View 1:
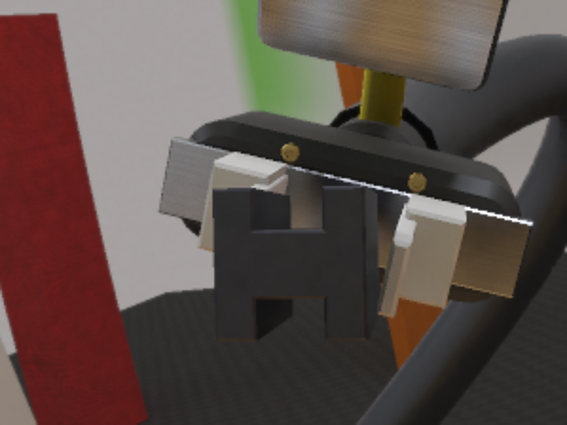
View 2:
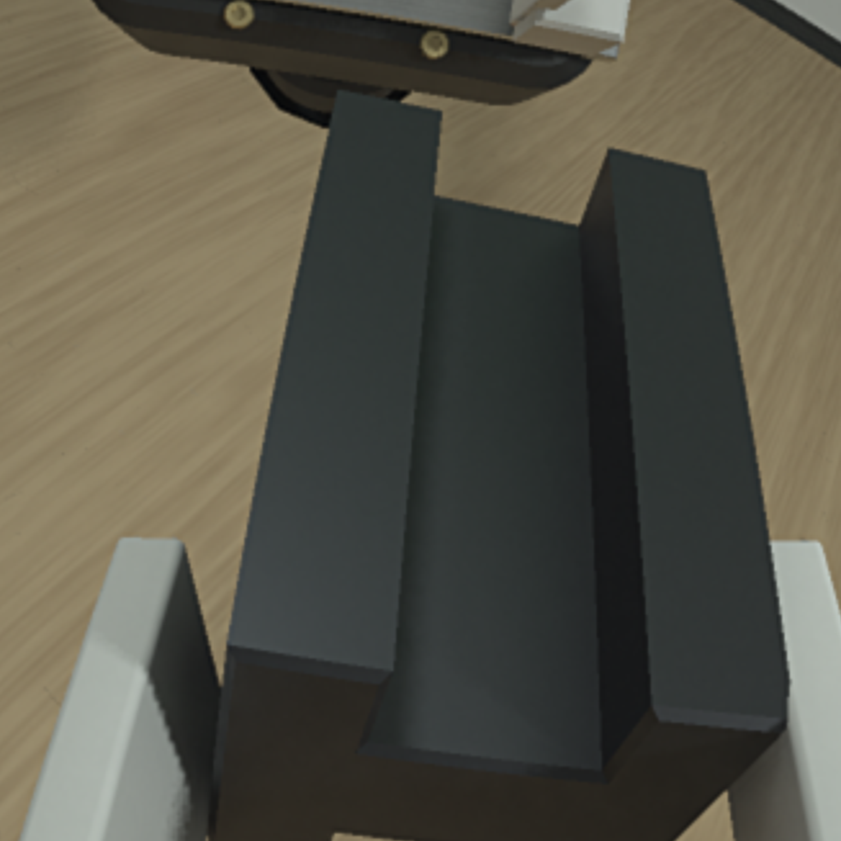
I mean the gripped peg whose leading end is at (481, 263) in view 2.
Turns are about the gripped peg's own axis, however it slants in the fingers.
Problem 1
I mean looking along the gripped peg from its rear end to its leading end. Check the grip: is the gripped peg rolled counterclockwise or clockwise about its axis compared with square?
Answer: Clockwise
